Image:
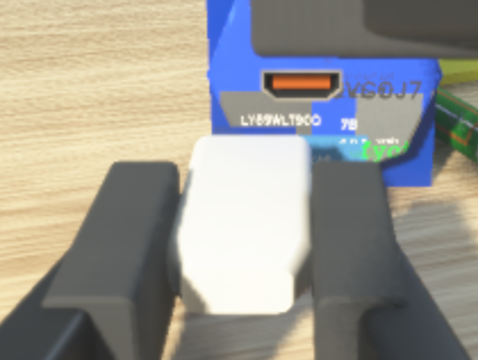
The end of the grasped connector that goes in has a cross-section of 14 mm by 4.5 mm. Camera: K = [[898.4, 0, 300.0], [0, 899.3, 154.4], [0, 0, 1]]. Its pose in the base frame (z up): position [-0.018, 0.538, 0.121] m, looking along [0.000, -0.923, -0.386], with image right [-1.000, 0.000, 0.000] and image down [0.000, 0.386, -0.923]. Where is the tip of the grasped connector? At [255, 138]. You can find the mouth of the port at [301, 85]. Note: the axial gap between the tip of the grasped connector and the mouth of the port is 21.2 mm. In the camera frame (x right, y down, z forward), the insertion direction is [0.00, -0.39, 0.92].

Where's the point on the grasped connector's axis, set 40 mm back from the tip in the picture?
[241, 253]
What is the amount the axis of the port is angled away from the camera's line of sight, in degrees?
18 degrees
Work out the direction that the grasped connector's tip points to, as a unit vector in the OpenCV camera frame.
[0.00, -0.40, 0.92]
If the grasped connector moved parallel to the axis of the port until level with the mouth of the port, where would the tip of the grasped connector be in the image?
[260, 98]
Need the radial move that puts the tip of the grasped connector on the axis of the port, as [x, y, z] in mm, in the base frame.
[-8.1, 0.0, 2.7]
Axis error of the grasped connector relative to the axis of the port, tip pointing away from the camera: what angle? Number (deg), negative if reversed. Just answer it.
-1
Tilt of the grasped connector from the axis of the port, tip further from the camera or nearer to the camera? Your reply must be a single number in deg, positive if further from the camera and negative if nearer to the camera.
-1
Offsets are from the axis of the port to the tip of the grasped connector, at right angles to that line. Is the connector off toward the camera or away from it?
away
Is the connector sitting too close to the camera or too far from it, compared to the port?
Too far
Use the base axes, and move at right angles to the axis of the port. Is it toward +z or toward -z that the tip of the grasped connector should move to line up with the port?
+z
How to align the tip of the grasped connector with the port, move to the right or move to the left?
Right
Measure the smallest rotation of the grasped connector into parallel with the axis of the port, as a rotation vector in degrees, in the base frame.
[1, 0, 0]
